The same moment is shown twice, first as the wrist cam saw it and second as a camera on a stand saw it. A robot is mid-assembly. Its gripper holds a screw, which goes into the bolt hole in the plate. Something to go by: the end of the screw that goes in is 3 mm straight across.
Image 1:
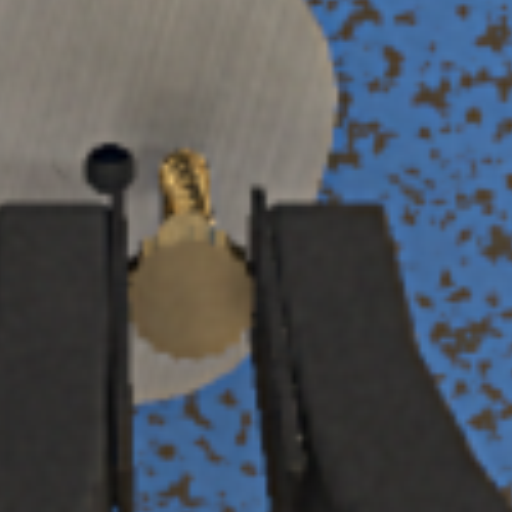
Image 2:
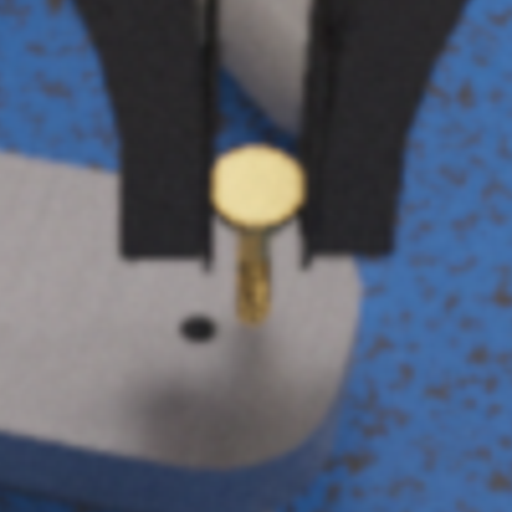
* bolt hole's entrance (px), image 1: [109, 169]

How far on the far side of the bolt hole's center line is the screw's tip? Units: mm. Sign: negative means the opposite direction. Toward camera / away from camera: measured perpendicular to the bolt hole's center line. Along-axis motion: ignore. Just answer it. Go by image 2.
0.6
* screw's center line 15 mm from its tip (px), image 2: [255, 206]
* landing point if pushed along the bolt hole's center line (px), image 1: [182, 163]
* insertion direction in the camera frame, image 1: [0.01, -0.09, 1.00]
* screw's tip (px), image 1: [183, 171]
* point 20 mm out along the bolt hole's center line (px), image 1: [112, 268]
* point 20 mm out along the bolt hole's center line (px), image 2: [201, 163]

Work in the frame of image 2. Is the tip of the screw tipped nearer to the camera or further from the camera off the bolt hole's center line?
further

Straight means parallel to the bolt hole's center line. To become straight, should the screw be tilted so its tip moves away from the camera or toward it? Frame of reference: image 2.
It should be tilted so its tip moves toward the camera.
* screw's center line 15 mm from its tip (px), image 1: [189, 277]
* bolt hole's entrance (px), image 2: [198, 329]
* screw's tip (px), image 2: [252, 311]
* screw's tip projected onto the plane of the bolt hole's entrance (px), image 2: [251, 324]
